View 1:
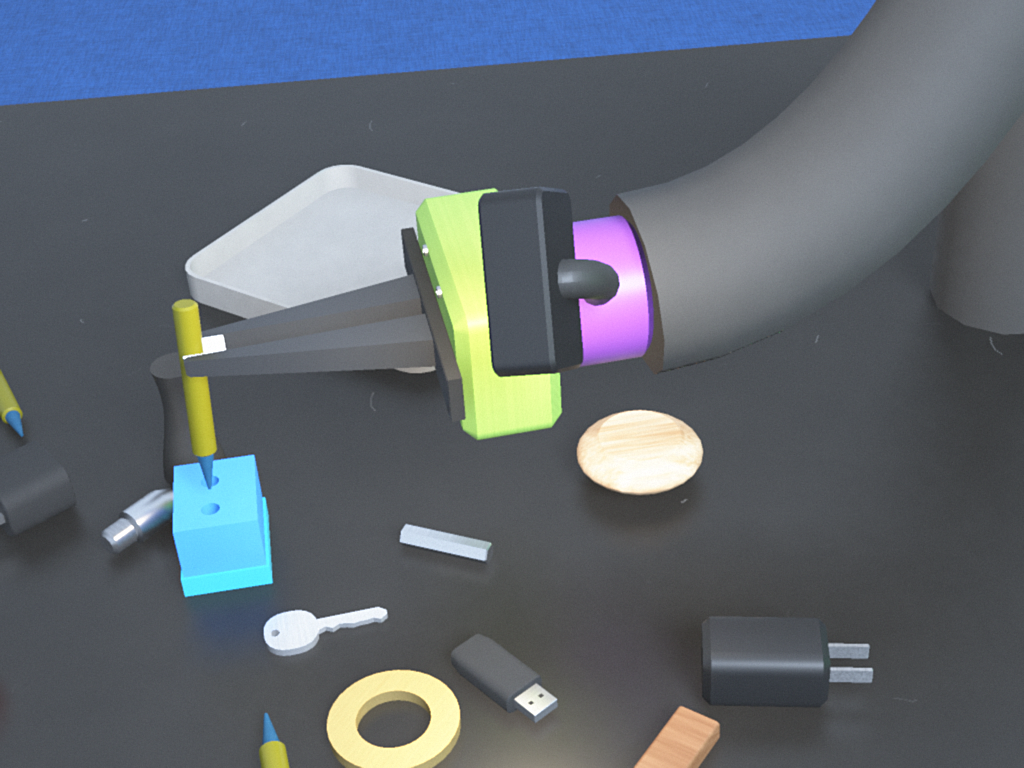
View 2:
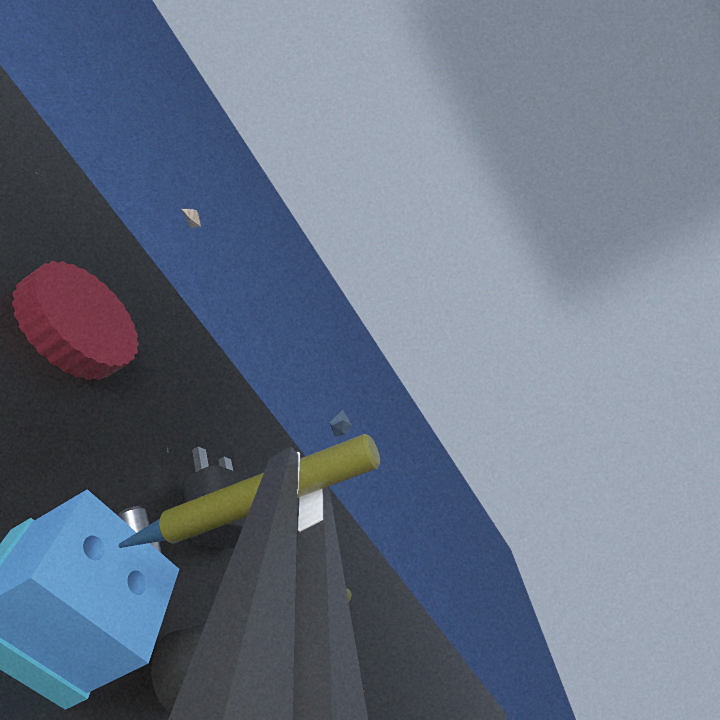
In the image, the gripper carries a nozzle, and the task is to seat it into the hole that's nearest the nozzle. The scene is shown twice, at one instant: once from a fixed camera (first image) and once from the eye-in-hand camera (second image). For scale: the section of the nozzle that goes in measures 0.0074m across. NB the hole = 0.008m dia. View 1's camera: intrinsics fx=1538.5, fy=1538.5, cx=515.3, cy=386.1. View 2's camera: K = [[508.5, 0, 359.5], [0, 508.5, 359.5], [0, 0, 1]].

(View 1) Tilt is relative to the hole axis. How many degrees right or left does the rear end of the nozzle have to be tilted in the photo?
3.8° left.
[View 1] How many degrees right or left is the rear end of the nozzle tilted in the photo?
3.8° right.
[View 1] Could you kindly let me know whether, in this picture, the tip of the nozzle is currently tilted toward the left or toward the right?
The tip is tilted toward the left.
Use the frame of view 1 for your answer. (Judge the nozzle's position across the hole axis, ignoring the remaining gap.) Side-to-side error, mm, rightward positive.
2 mm
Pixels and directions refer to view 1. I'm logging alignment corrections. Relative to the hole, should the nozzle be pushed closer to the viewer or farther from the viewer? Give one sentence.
It should be pushed closer to the viewer.
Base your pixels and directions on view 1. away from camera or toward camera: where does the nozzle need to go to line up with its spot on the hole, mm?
toward camera, 3 mm
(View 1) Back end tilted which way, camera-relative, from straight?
Away from the camera.
